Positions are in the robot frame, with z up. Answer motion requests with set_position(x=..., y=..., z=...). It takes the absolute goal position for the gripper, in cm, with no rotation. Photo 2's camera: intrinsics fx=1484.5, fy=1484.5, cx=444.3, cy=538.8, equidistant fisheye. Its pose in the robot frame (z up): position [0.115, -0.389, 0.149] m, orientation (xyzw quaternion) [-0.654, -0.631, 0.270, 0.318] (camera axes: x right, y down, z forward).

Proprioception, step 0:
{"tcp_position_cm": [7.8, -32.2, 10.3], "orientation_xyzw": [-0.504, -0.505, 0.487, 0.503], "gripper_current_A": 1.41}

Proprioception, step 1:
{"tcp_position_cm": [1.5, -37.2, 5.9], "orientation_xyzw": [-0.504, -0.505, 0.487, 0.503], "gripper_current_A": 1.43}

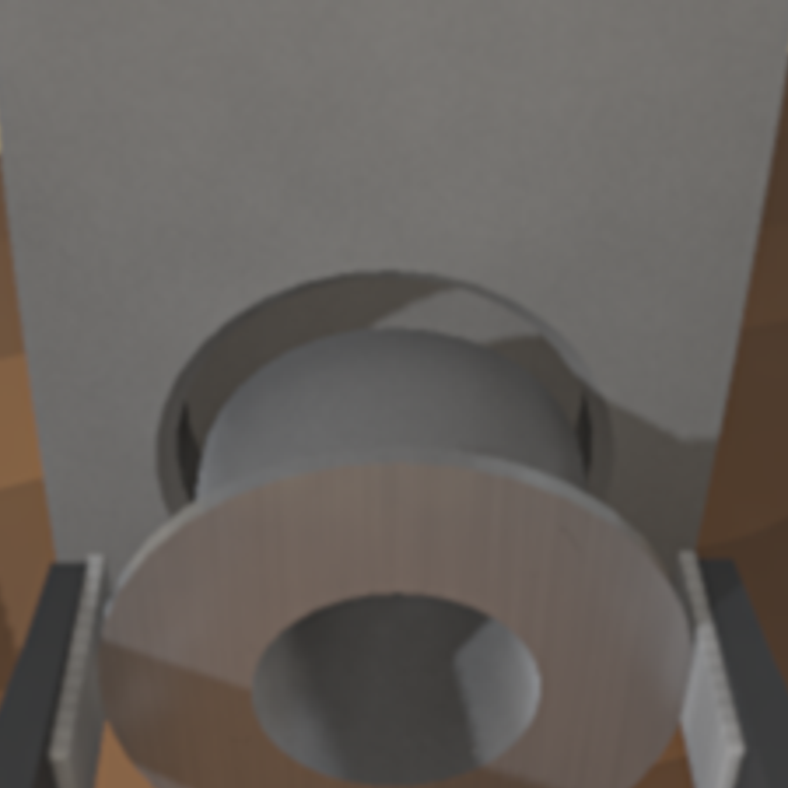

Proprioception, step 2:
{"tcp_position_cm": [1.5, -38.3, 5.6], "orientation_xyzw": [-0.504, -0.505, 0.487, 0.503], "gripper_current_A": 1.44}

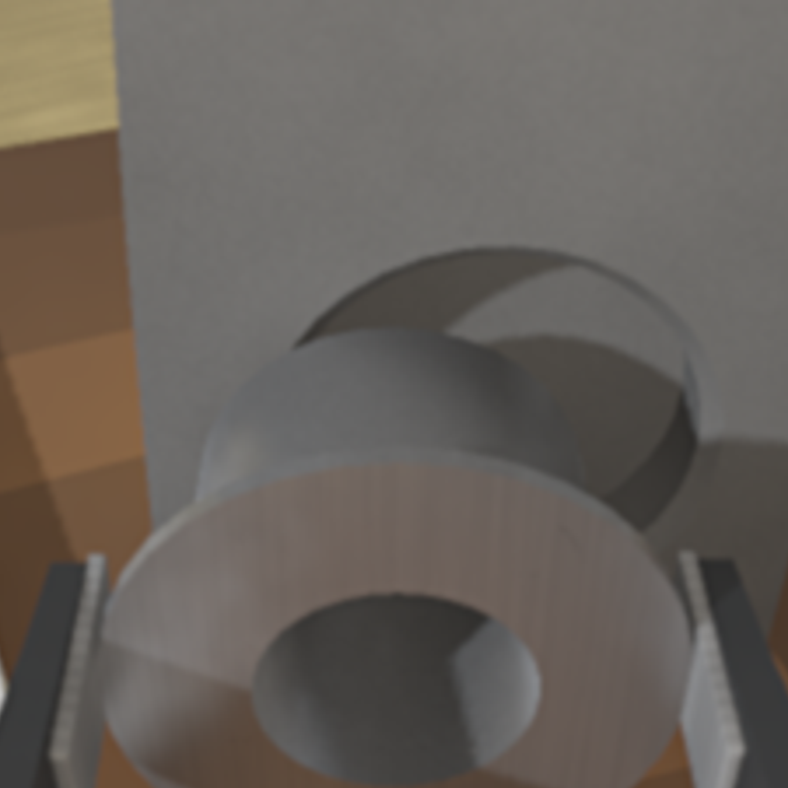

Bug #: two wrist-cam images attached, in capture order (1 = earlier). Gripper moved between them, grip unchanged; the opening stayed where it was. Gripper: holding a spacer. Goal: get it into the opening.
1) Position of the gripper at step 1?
[1.5, -37.2, 5.9]
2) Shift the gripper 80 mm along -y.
set_position(x=1.5, y=-46.3, z=5.6)
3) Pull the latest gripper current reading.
1.44 A
